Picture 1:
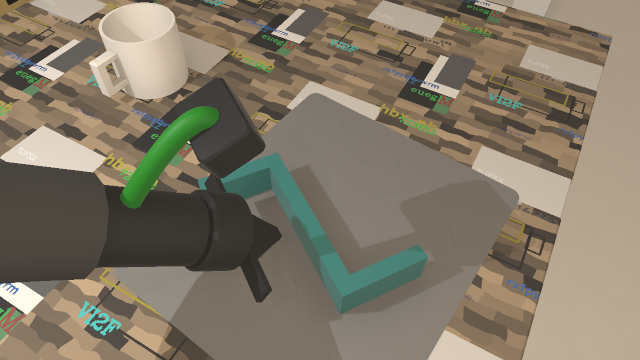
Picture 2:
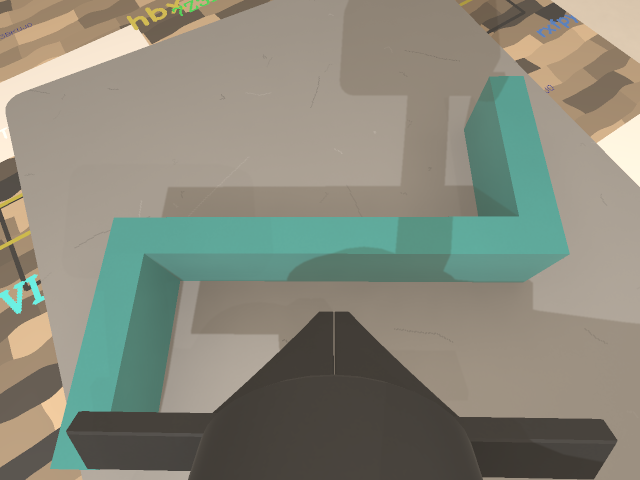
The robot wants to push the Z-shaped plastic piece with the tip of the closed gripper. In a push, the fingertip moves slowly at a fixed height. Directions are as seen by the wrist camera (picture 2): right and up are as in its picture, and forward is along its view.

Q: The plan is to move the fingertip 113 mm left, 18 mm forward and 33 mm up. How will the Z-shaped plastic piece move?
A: It slides, and turns clockwise by about 15° (seen from above).

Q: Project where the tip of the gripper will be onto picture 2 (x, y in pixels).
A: [45, 222]

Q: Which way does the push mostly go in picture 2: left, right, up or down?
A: left
